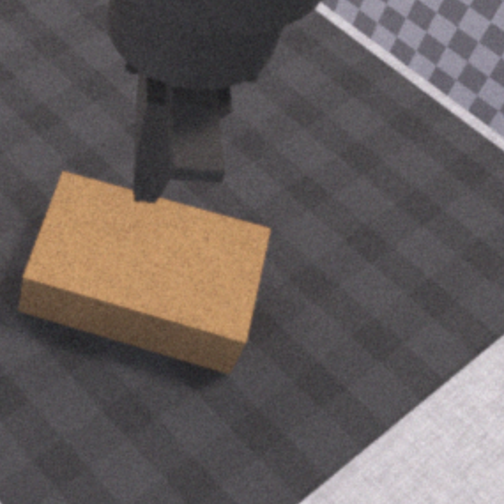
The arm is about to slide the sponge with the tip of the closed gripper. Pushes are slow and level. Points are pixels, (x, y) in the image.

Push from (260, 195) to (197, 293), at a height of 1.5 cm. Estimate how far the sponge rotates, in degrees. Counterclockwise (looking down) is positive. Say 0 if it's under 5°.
-30
